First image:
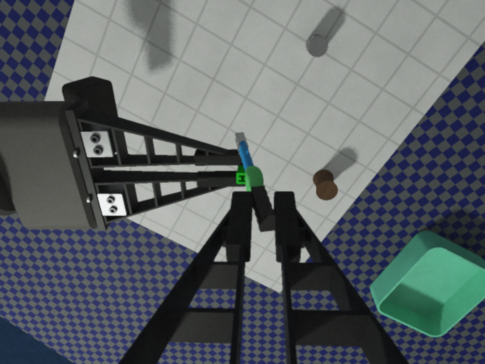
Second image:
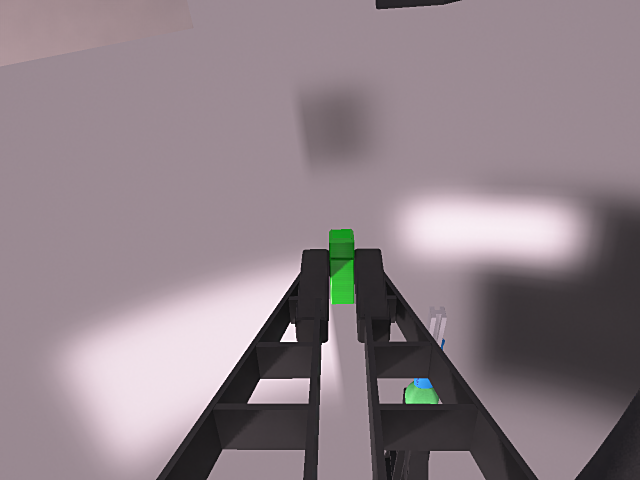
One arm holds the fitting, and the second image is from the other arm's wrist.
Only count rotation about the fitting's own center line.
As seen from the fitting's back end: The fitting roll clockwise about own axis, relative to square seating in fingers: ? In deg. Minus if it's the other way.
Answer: 0
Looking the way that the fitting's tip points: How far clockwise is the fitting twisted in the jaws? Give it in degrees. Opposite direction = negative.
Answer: 0
